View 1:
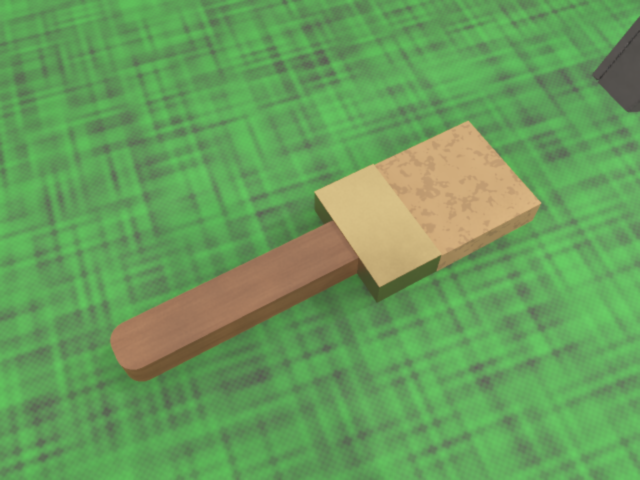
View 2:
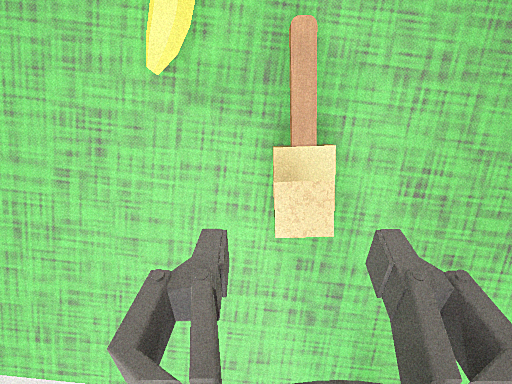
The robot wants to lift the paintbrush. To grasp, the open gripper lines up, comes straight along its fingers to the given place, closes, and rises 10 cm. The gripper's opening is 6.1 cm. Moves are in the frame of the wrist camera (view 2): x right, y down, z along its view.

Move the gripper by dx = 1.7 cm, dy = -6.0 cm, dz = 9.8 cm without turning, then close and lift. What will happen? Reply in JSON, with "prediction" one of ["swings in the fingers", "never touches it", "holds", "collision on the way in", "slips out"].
{"prediction": "holds"}

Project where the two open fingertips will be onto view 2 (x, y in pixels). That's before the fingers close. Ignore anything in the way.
(263, 141) and (346, 142)

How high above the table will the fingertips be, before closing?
1.2 cm

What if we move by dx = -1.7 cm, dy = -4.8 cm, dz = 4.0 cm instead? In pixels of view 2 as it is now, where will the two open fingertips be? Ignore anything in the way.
(204, 148) and (314, 148)

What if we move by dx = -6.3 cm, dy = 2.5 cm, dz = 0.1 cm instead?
(82, 302) and (223, 303)

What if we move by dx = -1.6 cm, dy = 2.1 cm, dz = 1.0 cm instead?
(195, 288) and (326, 289)

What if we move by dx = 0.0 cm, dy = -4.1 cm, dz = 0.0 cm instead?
(228, 150) and (369, 150)

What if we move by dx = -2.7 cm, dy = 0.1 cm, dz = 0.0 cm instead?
(166, 247) and (307, 247)

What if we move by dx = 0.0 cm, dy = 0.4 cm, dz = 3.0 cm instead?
(233, 244) and (349, 244)

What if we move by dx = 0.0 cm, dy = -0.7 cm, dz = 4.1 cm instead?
(234, 222) and (343, 222)

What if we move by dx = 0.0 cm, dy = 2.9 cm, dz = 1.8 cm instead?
(231, 299) and (356, 300)
